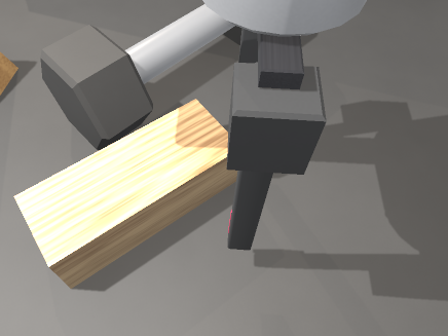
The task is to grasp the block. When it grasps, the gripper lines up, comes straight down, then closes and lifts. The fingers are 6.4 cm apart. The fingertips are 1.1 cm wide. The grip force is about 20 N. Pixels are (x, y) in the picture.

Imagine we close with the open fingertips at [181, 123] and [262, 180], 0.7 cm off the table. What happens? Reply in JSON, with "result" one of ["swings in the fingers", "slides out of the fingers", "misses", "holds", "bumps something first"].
{"result": "slides out of the fingers"}
